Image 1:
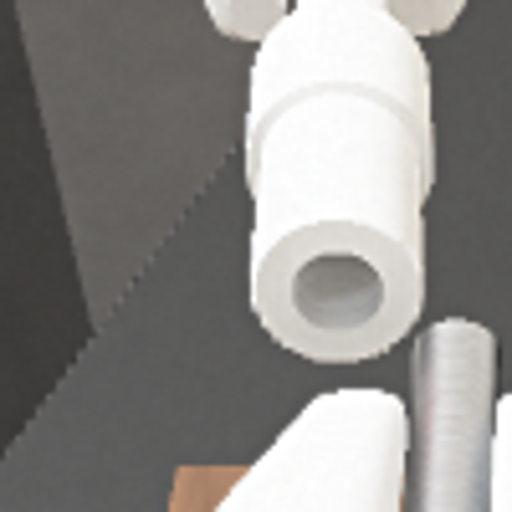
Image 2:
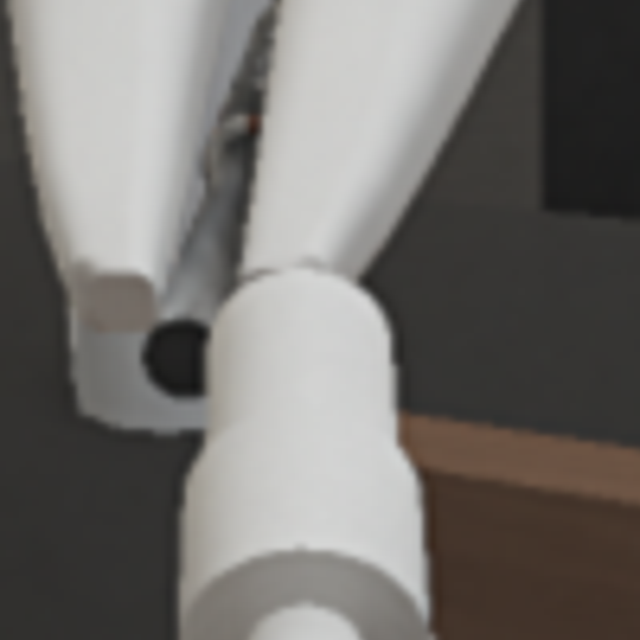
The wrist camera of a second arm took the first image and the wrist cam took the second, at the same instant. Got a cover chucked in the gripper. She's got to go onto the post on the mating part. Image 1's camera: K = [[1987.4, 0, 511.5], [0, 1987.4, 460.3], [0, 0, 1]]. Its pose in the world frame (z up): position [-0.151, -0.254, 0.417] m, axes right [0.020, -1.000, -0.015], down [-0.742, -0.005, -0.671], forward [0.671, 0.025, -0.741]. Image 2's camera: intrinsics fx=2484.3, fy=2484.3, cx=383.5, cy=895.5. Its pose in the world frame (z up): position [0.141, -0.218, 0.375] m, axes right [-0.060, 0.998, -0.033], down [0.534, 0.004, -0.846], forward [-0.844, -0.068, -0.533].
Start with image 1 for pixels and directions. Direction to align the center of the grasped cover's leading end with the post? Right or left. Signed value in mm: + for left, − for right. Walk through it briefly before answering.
Leading end at (337, 292), post at (457, 352)
Gap along the axis ≈ 4.3 mm
Pushed straight on, it lands at (333, 330)
Its miss has a component of 125.3 px left
Scale that way ≈ 13.02 px/mm
Offset = 125.3 / 13.02 = 9.6 mm
=> -9.6

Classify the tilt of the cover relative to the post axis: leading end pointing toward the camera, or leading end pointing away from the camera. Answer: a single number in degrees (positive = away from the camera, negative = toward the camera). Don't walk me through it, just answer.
-11
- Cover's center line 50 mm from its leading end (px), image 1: (342, 24)
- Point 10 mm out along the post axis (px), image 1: (462, 265)
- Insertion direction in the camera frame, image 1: [-0.02, 0.74, -0.68]
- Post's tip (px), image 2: (184, 359)
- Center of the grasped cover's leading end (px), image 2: (300, 349)
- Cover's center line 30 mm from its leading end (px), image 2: (303, 588)
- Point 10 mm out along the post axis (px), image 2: (167, 407)
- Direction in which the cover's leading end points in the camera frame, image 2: [-0.03, -0.69, 0.73]
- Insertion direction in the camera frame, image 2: [0.06, -0.54, 0.84]
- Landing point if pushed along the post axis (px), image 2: (305, 329)

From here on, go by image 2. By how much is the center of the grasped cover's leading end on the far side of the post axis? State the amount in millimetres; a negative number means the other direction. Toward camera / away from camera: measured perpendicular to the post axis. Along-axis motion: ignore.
-5.3
